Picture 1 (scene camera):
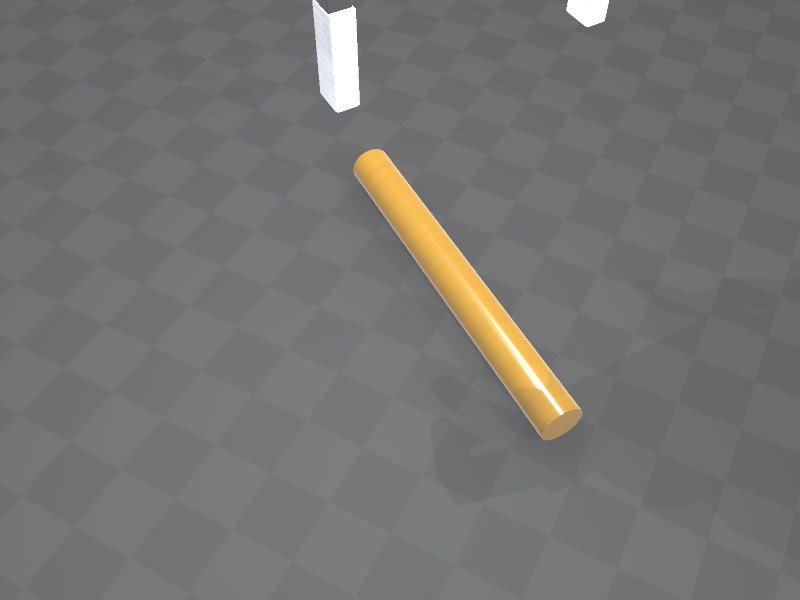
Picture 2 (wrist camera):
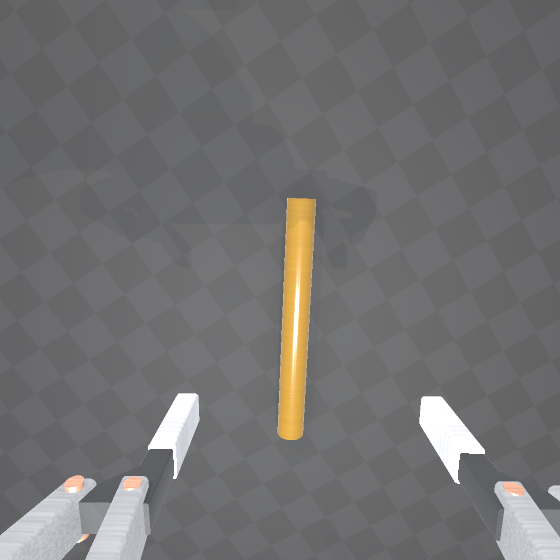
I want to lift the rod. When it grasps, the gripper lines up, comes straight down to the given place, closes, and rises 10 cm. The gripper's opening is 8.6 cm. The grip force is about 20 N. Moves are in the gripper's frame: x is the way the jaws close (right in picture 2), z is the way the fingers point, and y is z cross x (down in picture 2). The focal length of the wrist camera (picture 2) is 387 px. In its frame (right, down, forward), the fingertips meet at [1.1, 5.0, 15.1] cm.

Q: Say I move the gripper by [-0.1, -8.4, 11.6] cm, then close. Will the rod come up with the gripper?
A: Yes.
